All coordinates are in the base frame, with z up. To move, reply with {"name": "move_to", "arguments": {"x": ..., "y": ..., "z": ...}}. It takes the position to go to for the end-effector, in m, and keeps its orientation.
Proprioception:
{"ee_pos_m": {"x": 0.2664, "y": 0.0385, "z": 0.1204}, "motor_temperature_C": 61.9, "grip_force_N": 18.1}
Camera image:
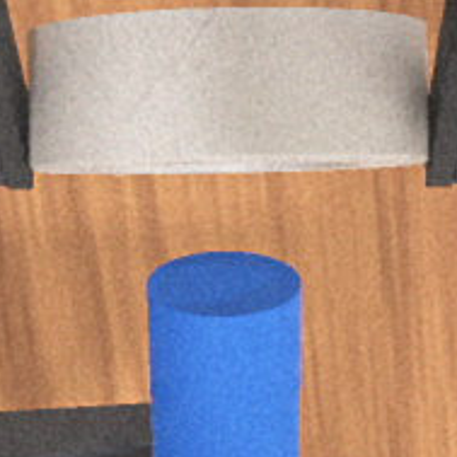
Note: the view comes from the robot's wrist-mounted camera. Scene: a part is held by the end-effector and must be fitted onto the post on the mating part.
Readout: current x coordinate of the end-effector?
0.2664 m
